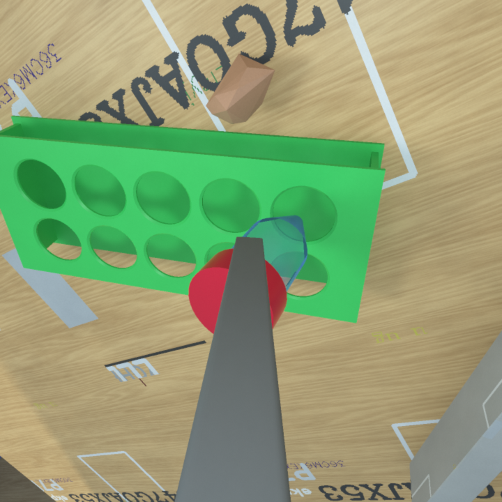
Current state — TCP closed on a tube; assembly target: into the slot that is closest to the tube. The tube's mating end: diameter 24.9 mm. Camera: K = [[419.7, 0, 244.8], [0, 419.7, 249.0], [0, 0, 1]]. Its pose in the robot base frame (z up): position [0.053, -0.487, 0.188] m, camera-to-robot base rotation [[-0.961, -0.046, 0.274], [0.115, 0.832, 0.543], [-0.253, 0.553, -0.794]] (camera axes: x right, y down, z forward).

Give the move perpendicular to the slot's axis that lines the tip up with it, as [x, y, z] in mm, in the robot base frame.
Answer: [-2.6, -0.6, 0.0]
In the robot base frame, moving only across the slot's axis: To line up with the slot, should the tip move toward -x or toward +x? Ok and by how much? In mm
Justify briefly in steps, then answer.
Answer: Move to the right ≈ 2.3 mm, along [-0.96, 0.29, 0.00]
Move further from the camera ≈ -1.3 mm, along [0.29, 0.96, 0.00]
x: 2.3 × -0.96 + -1.3 × 0.29 = -2.6 mm
Final answer: 2.6 mm -x
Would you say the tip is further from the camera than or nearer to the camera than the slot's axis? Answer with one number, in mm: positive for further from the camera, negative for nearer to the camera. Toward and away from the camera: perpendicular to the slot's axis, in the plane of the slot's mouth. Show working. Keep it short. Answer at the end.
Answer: Tip at (295, 221), slot at (303, 216)
Gap along the axis ≈ 3.5 mm
Pushed straight in, it lands at (297, 217)
Its miss has a component of 2.6 px further from the camera
Scale that way ≈ 2.0 px/mm
Offset = 2.6 / 2.0 = 1.3 mm
Final answer: 1.3
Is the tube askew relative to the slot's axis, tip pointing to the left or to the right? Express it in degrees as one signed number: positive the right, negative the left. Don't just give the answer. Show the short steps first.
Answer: Tip at (295, 221)
30 mm back along its center line: (269, 256)
If it were straight, that would be at (283, 262)
The difference has a component of 15.2 px to the left
At about 2.7 px/mm, that's 15.2 / 2.7 = 5.6 mm
Its tail end leans asin(5.6 / 30) = 11° that way, so its tip points to the right
Final answer: 11
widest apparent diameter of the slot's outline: 63 px
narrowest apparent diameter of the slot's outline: 54 px
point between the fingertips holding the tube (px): (246, 280)
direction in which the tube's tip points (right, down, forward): [0.43, -0.48, 0.77]
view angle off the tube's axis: 33 deg
